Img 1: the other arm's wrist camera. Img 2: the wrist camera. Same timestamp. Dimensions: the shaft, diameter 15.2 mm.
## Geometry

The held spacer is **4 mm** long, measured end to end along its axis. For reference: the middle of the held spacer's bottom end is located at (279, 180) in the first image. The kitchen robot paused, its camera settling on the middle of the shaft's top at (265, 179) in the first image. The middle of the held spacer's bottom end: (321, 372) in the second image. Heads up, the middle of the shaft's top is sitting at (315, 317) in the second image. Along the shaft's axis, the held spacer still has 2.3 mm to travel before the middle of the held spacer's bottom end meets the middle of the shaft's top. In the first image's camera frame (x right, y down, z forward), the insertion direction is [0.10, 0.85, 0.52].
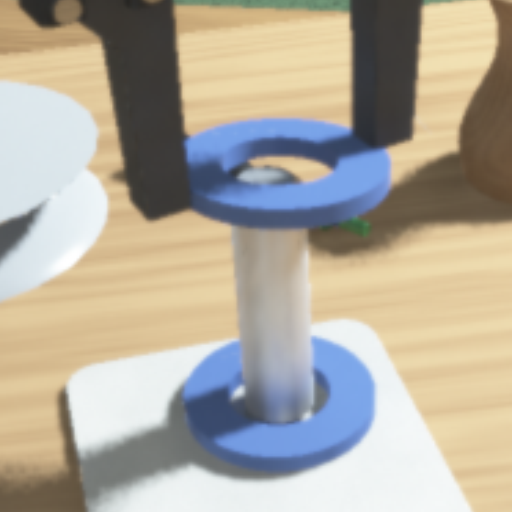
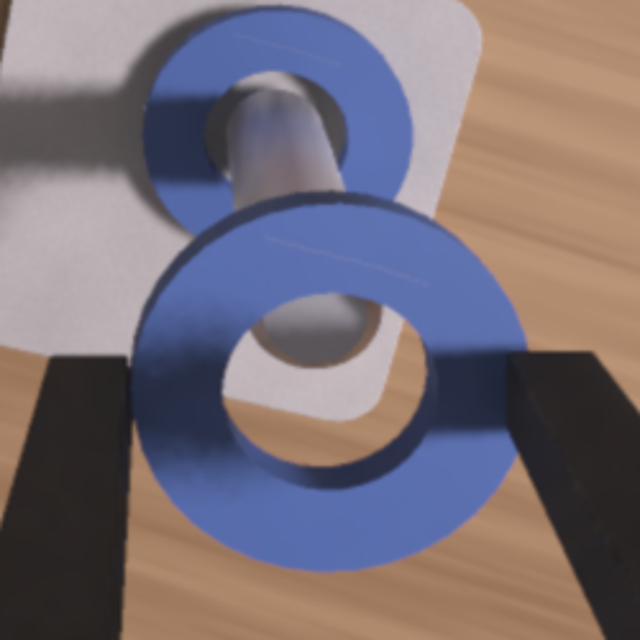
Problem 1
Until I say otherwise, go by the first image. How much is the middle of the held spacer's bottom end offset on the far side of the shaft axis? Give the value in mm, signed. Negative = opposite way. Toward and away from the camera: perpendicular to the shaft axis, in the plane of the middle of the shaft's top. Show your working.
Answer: The first image: leading end at (279, 180), shaft at (265, 179)
The second image: leading end at (321, 372), shaft at (315, 317)
Let g be the gap along the axis, d the offset away from the first image's camera, and s the offset to the right in the first image
s ≈ 2.7 mm
In the first image it looks -0.3 mm out along the axis: 0.86 g + 0.5 d = -0.3
In the second image it looks 5.6 mm out along the axis: 0.51 g - 0.69 d + 0.52 s = 5.6
Solving: g = 2.2 mm, d = -4.4 mm
Answer: -4.4
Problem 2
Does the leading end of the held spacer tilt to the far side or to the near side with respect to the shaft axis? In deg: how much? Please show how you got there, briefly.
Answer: If it were straight, the held spacer would be seen about 60° from end-on
It's seen about 65° from end-on
Its tail end leans 65 - 60 = 5° to the far side, so its leading end points to the near side
Answer: 5 degrees to the near side
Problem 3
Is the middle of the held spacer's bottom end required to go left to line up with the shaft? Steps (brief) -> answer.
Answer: Leading end at (279, 180), shaft at (265, 179)
Gap along the axis ≈ 2.3 mm
Pushed straight on, it lands at (280, 190)
Its miss has a component of 13.8 px right
Scale that way ≈ 5.14 px/mm
Offset = 13.8 / 5.14 = 2.7 mm
Answer: Yes
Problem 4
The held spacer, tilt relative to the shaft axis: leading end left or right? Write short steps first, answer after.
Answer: Leading end at (279, 180)
10 mm back along its center line: (279, 132)
If it were straight, that would be at (276, 135)
The difference has a component of 2.7 px right
At about 5.32 px/mm, that's 2.7 / 5.32 = 0.5 mm
Its tail end leans asin(0.5 / 10) = 3° that way, so its leading end points left
Answer: Left
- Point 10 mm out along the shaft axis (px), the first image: (262, 135)
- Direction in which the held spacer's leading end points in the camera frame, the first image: [0.04, 0.90, 0.44]
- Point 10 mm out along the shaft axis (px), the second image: (326, 369)
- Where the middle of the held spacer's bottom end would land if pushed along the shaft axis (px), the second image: (319, 360)
